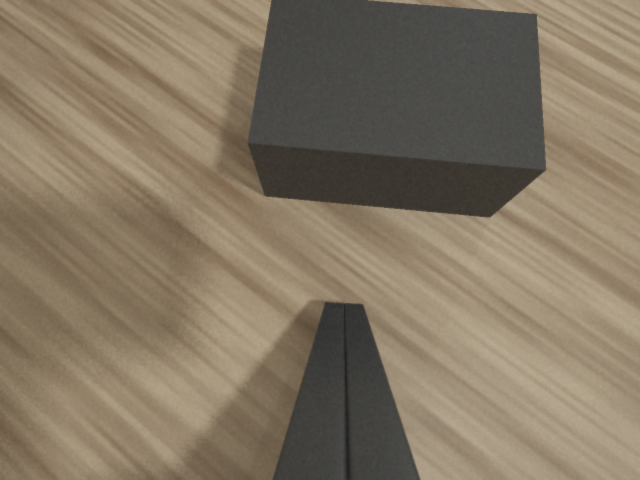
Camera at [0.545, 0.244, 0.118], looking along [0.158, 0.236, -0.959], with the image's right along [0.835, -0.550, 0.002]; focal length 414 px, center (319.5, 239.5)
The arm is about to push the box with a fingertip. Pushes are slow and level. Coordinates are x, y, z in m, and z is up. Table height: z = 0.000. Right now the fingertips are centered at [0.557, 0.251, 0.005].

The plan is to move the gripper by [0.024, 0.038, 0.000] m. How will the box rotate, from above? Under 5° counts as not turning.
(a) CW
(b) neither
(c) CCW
a

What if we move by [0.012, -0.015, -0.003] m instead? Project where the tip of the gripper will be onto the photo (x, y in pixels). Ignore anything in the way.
[408, 338]
